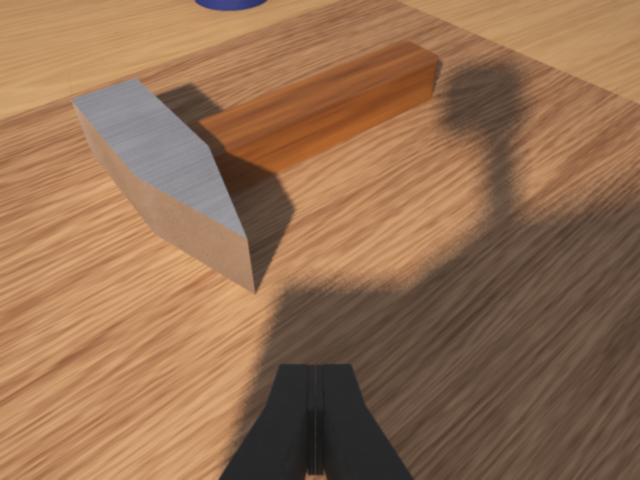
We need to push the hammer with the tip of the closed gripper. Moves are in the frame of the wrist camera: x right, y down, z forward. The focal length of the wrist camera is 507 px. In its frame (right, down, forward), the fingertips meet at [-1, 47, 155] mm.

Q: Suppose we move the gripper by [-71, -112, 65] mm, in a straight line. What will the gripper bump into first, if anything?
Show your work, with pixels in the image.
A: Path of the gripper's tip: [315, 393] to [152, 90]
Height above the table: 11 mm to 39 mm
After 48 mm, a finger hits the hammer at [247, 244].
Answer: The hammer

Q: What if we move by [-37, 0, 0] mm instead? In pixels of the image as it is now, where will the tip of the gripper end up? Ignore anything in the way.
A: [193, 393]

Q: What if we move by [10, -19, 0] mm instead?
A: [347, 331]

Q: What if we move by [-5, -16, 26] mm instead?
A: [303, 326]
